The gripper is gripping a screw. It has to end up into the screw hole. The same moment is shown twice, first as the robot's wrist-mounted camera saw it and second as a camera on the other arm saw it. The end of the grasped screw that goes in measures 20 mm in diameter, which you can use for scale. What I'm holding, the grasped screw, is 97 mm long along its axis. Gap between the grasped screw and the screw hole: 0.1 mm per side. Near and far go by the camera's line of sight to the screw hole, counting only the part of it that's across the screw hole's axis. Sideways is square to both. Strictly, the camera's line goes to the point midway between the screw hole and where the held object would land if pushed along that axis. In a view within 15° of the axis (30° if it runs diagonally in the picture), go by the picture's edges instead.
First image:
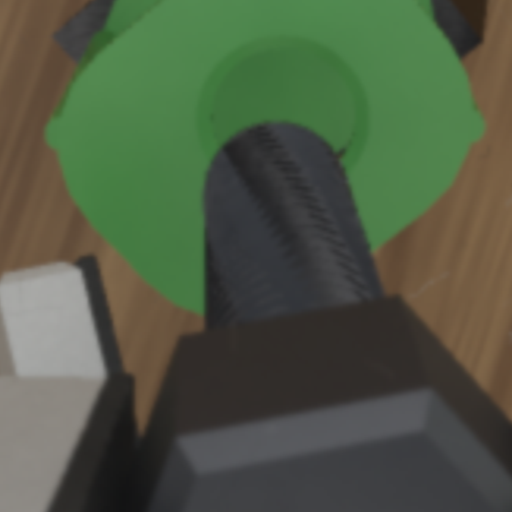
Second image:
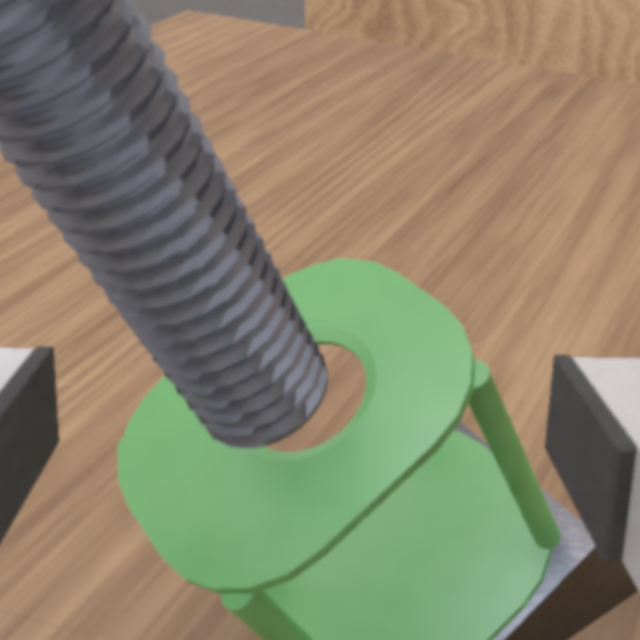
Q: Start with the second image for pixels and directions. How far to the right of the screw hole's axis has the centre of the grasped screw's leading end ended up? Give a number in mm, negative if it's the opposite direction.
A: -4.5

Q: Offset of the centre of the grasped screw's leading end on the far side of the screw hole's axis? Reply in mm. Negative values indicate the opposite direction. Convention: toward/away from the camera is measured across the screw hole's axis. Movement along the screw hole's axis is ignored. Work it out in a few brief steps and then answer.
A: The second image: leading end at [265, 392], screw hole at [302, 390]
The first image: leading end at [275, 188], screw hole at [283, 120]
Let g be the gap along the axis, d the offset away from the second image's camera, and s the offset to the right in the second image
s ≈ -4.5 mm
In the second image it looks 2.8 mm out along the axis: 0.67 g + 0.74 d + 0.02 s = 2.8
In the first image it looks 9.1 mm out along the axis: 0.29 g - 0.81 d - 0.52 s = 9.1
Solving: g = 9.7 mm, d = -4.9 mm
Final answer: -4.9

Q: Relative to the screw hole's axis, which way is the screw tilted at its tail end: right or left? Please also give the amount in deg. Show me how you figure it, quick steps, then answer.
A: Leading end at [265, 392]
50 mm back along its center line: [93, 119]
If it were straight, that would be at [70, 130]
The difference has a component of 25.3 px right
At about 9.57 px/mm, that's 25.3 / 9.57 = 2.6 mm
Its tail end leans asin(2.6 / 50) = 3° that way, so its leading end points left
Final answer: Right, 3°
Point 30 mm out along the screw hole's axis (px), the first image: [284, 192]
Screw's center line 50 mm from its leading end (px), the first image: [299, 342]
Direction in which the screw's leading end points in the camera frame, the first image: [-0.12, -0.35, 0.93]
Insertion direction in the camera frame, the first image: [-0.07, -0.37, 0.93]
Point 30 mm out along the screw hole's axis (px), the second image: [214, 264]
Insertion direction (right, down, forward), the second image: [0.36, 0.65, 0.67]
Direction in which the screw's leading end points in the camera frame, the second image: [0.31, 0.67, 0.67]
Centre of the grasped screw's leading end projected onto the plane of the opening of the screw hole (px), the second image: [292, 428]
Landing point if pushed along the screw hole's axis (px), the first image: [275, 165]

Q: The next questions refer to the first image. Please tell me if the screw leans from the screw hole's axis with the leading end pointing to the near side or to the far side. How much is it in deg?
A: Far side, 1°
